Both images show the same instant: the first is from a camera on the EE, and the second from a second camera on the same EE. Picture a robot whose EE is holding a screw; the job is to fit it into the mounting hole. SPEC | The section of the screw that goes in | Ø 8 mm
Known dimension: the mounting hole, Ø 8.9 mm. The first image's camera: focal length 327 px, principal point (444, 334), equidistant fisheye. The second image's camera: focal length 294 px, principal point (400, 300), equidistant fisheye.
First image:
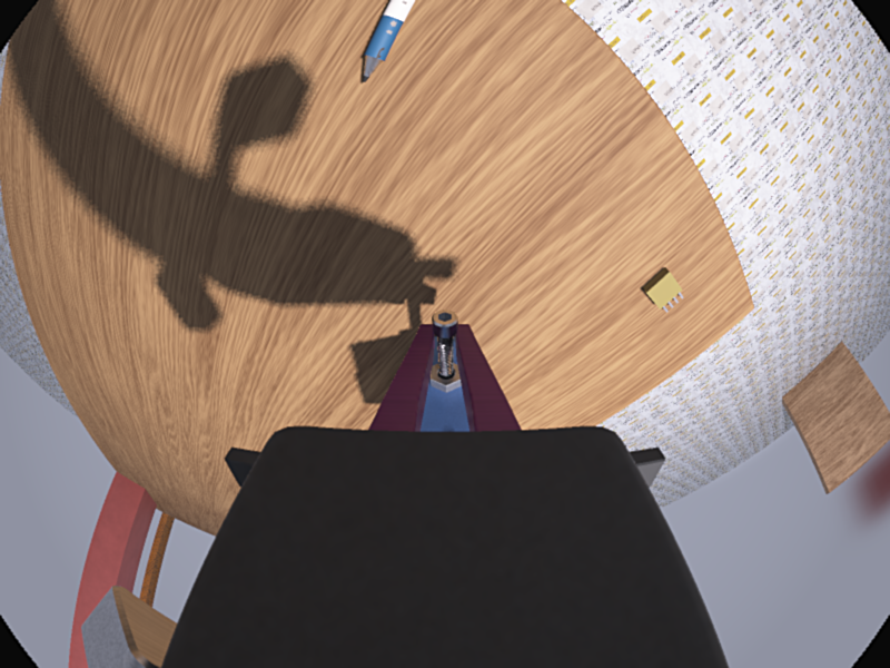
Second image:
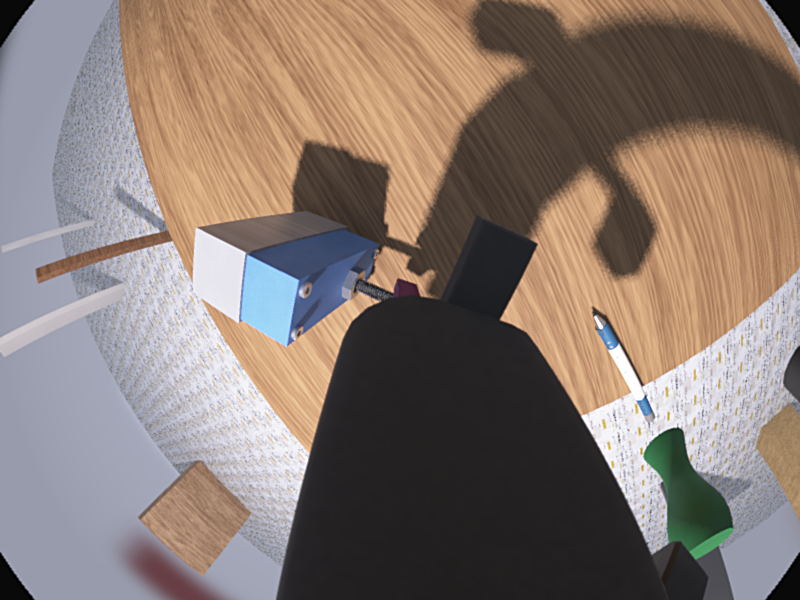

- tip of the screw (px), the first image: (446, 370)
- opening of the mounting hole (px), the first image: (446, 372)
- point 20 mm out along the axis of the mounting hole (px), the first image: (446, 345)
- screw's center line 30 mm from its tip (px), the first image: (445, 329)
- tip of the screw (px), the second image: (359, 284)
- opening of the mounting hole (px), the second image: (358, 285)
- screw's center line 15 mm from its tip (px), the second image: (382, 295)
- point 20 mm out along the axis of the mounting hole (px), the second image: (390, 299)
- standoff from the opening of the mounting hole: 0.2 mm
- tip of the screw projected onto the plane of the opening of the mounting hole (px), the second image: (358, 284)
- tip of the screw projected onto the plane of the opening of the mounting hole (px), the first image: (446, 371)
